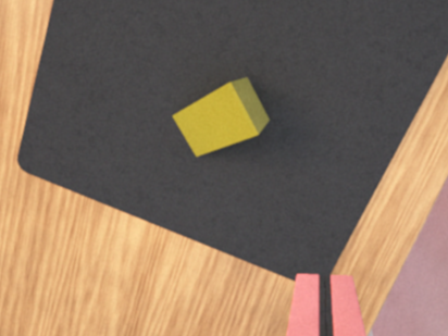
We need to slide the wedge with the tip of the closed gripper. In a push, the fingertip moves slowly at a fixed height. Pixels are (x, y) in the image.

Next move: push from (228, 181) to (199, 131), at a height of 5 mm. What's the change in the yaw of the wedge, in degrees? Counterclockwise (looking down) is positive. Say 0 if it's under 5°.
-43
